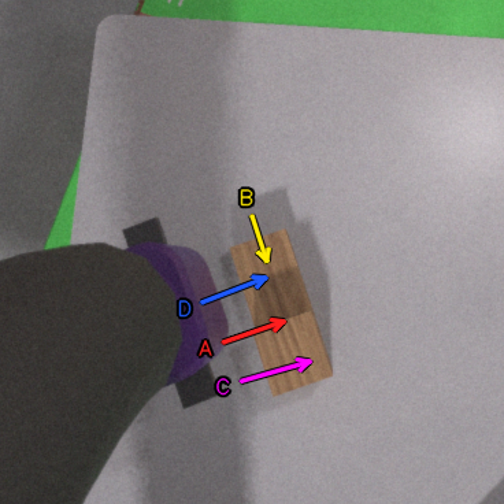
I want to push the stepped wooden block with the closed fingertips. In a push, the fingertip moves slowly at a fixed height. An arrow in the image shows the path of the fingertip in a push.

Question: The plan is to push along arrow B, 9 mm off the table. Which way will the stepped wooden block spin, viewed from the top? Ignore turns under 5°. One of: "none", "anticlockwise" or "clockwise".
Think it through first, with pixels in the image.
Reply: The push goes from (252, 216) to (266, 261).
In the image, it goes mostly down.
The center of mass is at (284, 321).
The push's line passes through the center of mass.
Pushing down, through the center of mass, slides it with almost no turn.
Answer: none
